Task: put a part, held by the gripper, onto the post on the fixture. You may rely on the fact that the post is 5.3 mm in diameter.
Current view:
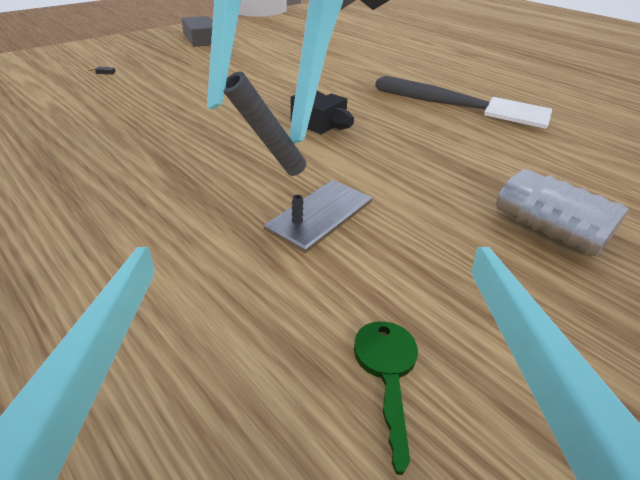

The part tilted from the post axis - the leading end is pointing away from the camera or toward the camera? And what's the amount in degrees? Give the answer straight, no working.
17 deg away

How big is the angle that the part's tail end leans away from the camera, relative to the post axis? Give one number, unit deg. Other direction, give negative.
-17

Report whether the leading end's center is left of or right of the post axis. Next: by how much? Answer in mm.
0.6 mm left

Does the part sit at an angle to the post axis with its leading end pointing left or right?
Right

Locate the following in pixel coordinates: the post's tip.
(297, 197)

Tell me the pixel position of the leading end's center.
(296, 167)

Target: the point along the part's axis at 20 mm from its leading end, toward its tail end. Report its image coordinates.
(272, 134)

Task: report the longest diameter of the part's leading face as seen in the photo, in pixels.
23

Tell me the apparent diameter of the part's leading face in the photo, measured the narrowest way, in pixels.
15

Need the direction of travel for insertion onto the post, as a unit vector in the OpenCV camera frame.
[-0.03, 0.77, 0.64]

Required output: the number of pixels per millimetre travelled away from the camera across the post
1.3

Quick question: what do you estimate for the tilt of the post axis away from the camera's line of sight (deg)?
56

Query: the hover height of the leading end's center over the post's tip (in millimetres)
13.8

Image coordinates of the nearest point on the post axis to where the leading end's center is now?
(298, 169)

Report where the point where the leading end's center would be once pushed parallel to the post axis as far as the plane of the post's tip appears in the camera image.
(296, 194)
